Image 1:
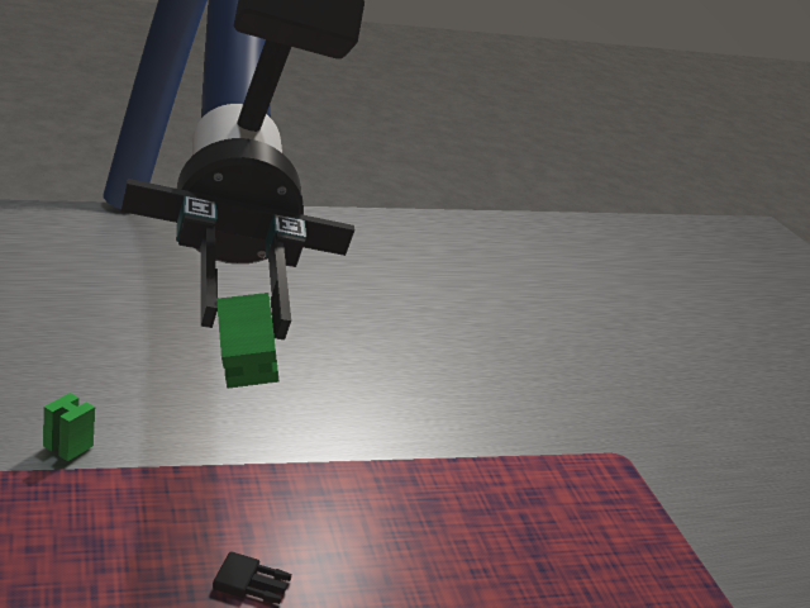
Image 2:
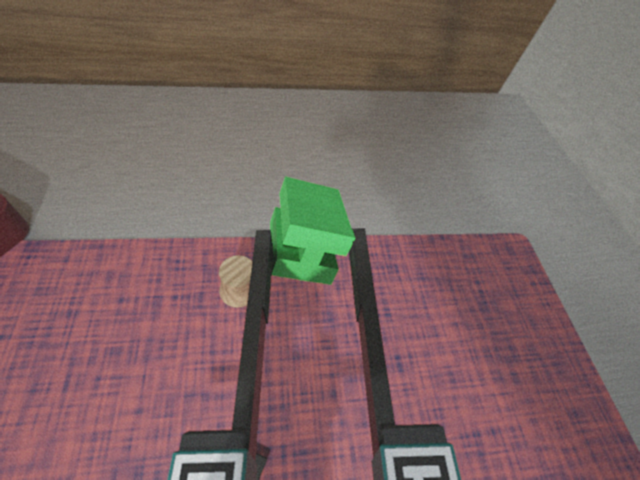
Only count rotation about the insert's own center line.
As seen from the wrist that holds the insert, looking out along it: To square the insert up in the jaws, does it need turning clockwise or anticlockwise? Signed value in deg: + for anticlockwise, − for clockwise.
19
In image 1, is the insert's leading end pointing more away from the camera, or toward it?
toward
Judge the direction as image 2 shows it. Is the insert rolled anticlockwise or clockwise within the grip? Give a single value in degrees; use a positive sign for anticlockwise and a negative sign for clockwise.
-19
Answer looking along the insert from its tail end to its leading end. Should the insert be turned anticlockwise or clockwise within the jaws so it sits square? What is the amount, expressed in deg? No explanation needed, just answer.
anticlockwise, 19°
